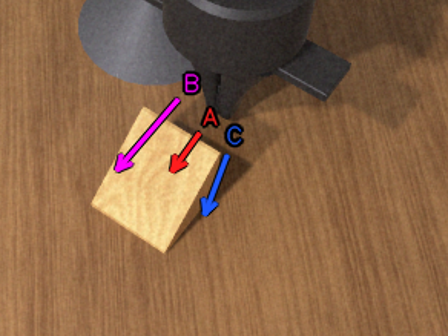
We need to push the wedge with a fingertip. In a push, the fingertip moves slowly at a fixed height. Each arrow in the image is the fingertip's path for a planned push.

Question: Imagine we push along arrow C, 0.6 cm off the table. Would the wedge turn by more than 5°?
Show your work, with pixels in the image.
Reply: The push goes from (226, 156) to (205, 213).
In the image, it goes mostly down.
The center of mass is at (161, 176). Projected to the push's height, it's at (161, 183).
The push's line passes right of the center of mass.
Pushing down, right of the center of mass, turns it clockwise.
Answer: Yes
